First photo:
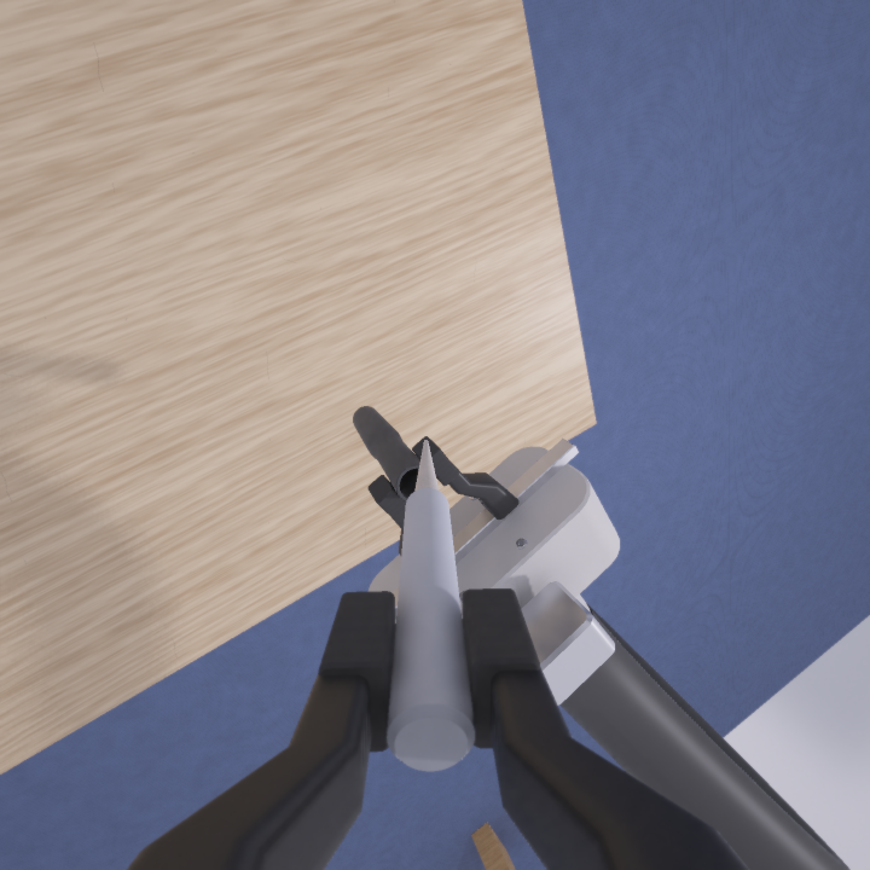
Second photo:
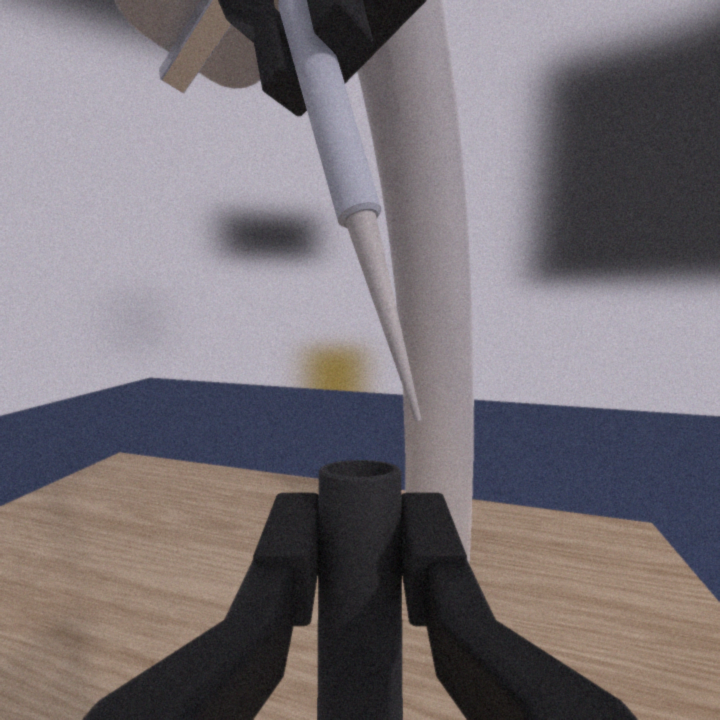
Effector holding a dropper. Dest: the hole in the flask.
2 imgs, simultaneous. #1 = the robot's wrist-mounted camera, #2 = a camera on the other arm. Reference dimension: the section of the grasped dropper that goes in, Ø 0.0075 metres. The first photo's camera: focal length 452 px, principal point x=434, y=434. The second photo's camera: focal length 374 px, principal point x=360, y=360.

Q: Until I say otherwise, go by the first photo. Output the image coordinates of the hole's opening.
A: x=416, y=484
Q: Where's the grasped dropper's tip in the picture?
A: x=426, y=441
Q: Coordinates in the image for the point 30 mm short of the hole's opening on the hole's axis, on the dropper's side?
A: x=437, y=513
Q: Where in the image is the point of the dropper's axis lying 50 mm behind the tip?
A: x=427, y=506
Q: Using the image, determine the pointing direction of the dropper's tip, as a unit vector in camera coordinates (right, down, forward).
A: [-0.02, -0.31, 0.95]
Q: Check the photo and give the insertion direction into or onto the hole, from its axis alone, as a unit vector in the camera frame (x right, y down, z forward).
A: [-0.27, -0.20, 0.94]
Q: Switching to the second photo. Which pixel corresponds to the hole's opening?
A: x=360, y=468
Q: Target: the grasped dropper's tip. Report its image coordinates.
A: x=418, y=420
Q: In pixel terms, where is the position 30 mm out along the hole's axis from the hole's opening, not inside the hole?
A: x=360, y=311
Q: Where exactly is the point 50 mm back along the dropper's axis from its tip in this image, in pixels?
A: x=360, y=218
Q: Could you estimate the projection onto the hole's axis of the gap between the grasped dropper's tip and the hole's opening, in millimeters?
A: 7.6 mm
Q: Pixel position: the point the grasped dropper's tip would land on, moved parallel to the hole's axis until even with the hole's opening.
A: x=418, y=454
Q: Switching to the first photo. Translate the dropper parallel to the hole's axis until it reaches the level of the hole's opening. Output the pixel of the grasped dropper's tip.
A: x=420, y=437
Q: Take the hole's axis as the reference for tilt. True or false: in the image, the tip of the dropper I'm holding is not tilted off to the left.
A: True
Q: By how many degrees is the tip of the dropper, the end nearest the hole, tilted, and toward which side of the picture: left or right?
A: 14° to the right
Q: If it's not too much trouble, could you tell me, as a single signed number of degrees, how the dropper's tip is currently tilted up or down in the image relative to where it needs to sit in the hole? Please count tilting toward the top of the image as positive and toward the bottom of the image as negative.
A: +6°
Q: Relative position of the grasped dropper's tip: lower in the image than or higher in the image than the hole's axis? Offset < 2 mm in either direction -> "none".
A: higher
